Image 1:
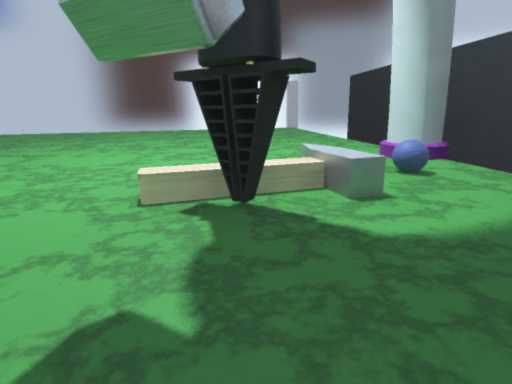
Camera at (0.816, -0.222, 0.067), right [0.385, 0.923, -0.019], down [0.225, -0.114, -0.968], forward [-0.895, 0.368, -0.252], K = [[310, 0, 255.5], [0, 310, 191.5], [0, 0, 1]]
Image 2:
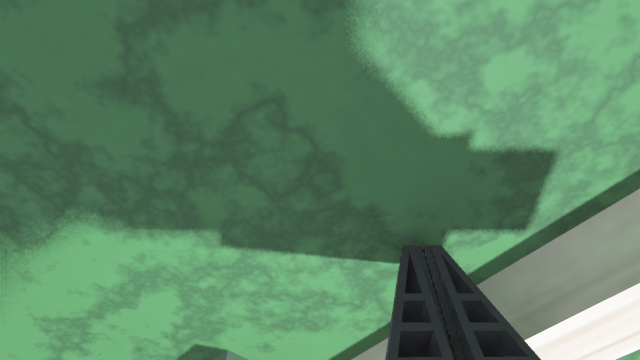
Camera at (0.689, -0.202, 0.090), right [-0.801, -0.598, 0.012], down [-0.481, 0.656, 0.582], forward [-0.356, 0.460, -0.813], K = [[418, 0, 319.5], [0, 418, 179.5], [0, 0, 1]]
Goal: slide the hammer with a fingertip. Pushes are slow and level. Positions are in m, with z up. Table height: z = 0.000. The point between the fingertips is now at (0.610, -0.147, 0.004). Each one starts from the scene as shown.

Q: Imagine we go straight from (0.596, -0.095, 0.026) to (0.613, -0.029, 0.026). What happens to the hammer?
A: It slides, and turns counterclockwise by about 40° (seen from above).

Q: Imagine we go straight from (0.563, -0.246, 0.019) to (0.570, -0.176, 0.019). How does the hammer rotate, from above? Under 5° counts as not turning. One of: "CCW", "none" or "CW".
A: none

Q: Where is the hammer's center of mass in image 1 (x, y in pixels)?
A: (327, 168)

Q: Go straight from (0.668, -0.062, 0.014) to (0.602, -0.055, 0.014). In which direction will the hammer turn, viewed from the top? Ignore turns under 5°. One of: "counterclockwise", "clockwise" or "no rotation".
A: no rotation

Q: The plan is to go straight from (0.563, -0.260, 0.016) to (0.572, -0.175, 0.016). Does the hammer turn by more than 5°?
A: No.

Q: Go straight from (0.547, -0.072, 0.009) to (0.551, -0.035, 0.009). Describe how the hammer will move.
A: It slides, and turns clockwise by about 30° (seen from above).

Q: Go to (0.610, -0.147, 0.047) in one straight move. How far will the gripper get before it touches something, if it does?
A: All the way

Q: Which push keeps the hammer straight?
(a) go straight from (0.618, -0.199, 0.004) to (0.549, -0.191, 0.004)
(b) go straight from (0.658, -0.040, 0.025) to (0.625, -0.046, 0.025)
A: (b)

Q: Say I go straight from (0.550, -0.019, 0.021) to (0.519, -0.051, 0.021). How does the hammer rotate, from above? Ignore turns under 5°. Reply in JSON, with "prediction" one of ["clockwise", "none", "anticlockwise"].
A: {"prediction": "anticlockwise"}

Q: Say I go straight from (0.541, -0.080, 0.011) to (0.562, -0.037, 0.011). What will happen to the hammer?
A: It slides, and turns clockwise by about 30° (seen from above).

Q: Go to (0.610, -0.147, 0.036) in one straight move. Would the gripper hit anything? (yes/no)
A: no

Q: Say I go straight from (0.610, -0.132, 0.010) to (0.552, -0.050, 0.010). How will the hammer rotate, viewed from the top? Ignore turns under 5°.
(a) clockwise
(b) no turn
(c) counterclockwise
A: a
